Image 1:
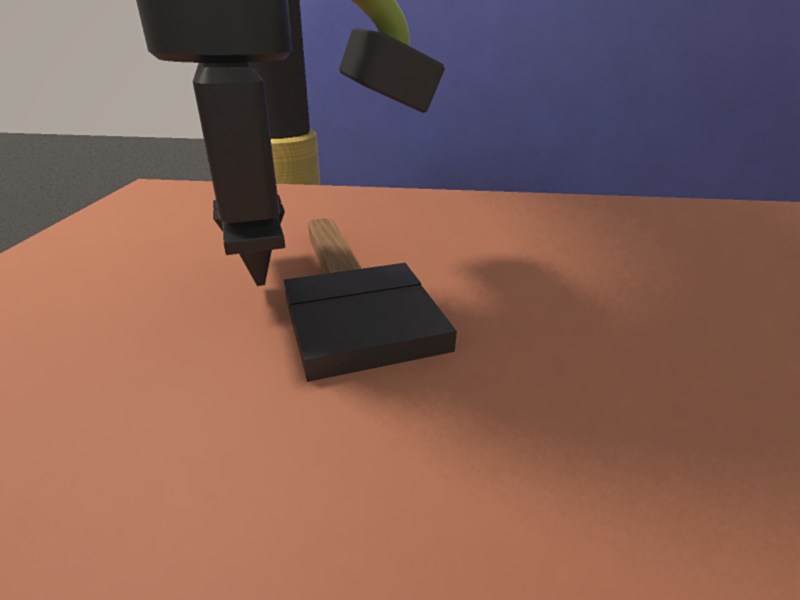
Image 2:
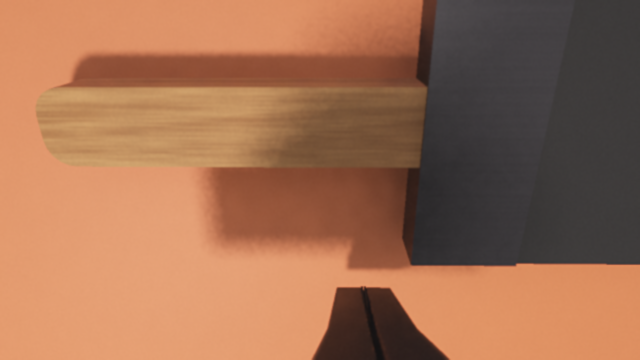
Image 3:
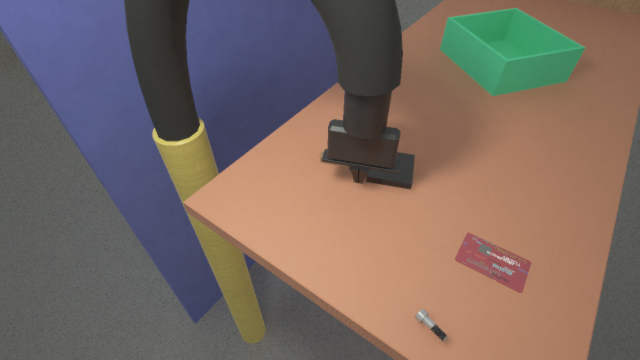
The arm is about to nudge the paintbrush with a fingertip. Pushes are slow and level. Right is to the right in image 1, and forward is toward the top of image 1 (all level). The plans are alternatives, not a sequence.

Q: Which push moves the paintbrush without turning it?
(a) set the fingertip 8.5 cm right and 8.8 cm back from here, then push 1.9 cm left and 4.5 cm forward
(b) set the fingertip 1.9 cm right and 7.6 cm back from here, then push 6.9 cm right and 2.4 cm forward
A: (a)
